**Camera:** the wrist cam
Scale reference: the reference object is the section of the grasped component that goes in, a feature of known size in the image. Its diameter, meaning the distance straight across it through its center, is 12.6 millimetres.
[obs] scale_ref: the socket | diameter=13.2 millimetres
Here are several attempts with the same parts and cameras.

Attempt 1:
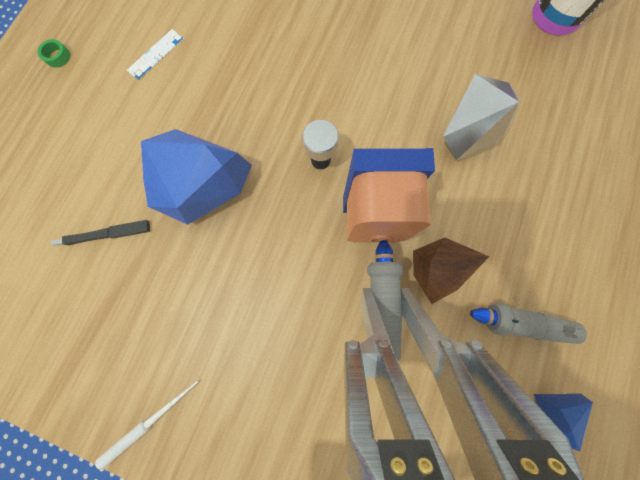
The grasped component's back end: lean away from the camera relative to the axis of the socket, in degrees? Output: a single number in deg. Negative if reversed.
0
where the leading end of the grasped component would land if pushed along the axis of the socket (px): (383,240)
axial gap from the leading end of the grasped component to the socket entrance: 0.4 mm

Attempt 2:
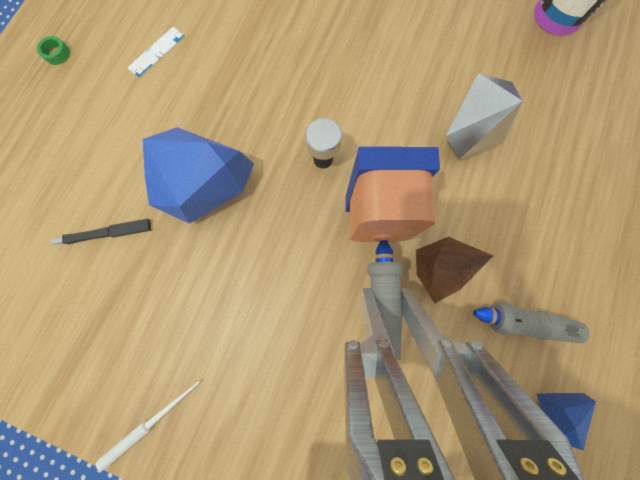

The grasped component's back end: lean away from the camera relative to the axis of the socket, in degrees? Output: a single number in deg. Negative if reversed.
0
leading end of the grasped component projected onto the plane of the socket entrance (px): (383,239)
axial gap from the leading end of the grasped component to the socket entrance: 0.9 mm

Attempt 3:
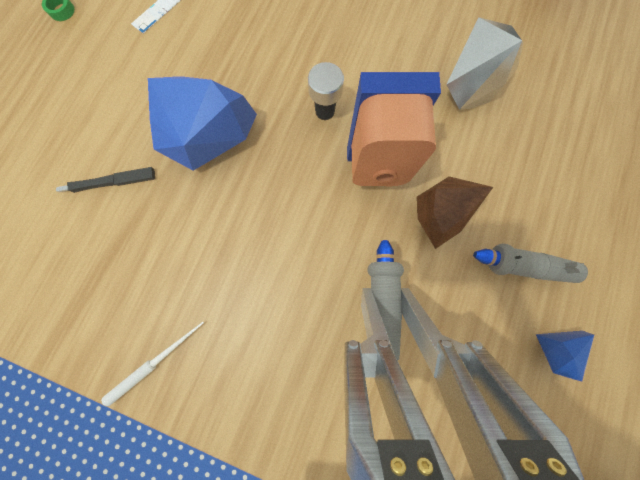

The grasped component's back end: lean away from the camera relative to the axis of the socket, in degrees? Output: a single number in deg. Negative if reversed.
0

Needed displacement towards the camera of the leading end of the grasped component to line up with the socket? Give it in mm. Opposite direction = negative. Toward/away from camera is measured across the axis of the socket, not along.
+4.8
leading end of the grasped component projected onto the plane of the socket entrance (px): (382,180)
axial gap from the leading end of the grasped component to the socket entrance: 47.3 mm

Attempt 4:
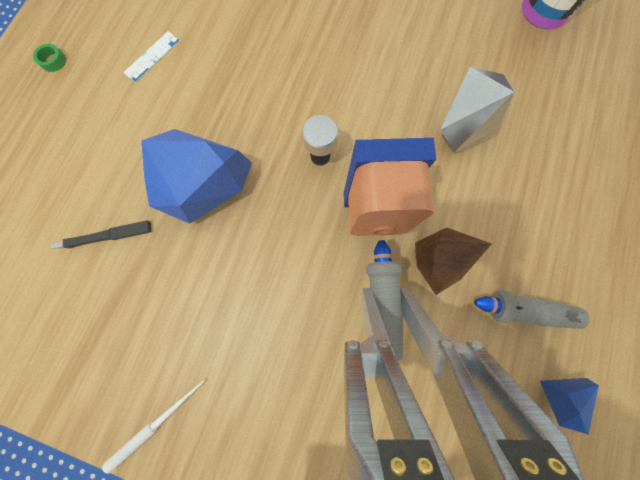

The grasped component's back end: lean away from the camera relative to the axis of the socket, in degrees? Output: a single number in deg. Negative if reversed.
0
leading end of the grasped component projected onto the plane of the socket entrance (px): (380,232)
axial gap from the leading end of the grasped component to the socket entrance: 6.7 mm

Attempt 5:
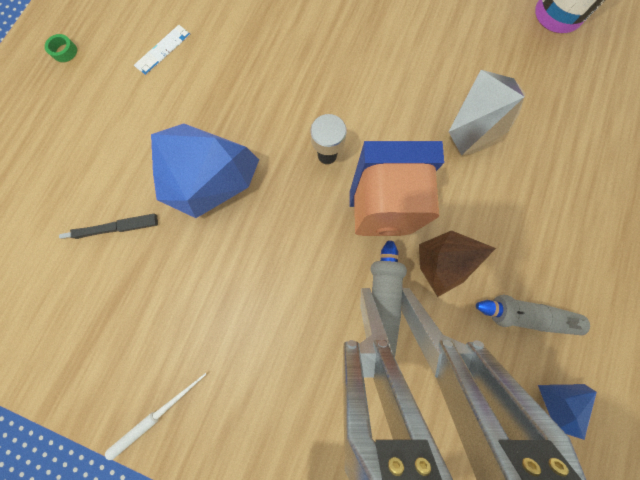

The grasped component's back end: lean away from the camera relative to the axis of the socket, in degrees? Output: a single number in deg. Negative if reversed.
-4
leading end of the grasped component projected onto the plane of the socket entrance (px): (389,232)
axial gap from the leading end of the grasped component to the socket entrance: 6.5 mm

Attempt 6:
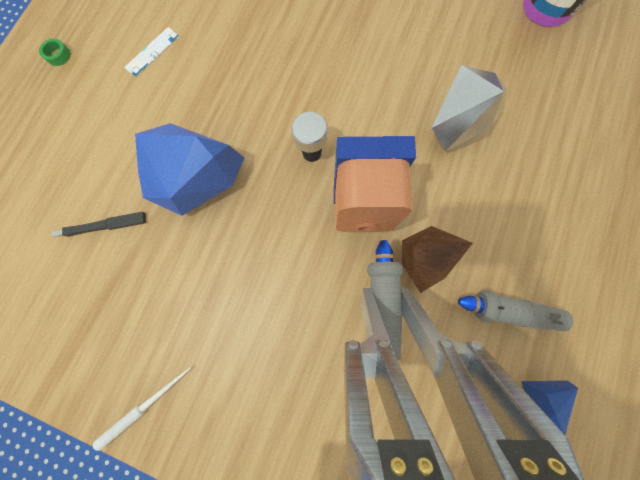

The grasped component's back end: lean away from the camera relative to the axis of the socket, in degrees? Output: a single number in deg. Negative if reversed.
0
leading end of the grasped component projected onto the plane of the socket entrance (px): (383,227)
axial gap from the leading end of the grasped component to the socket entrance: 9.8 mm

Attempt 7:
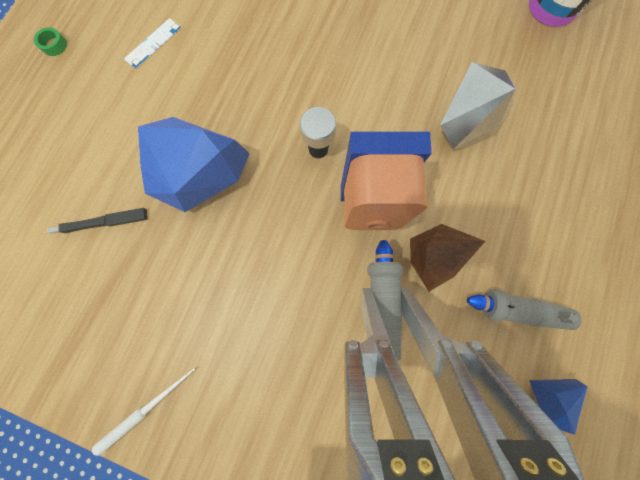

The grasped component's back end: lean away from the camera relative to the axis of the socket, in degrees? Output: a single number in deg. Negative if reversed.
0
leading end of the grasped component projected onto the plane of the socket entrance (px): (383,226)
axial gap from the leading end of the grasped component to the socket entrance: 10.8 mm

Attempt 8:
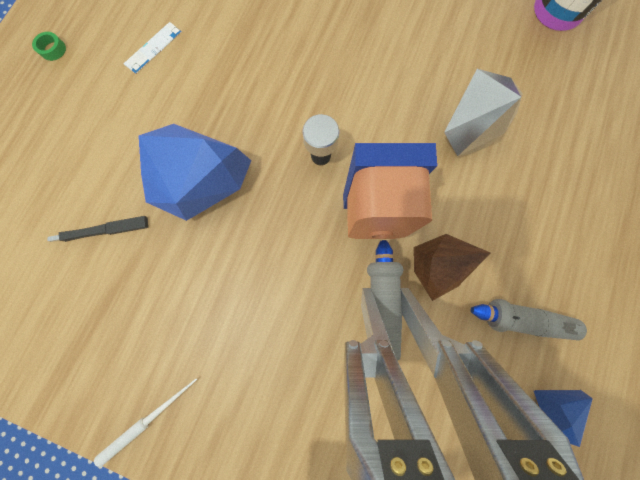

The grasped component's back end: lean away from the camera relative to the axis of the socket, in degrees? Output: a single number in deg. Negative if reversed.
0
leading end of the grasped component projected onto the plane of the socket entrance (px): (383,236)
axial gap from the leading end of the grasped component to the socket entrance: 2.9 mm
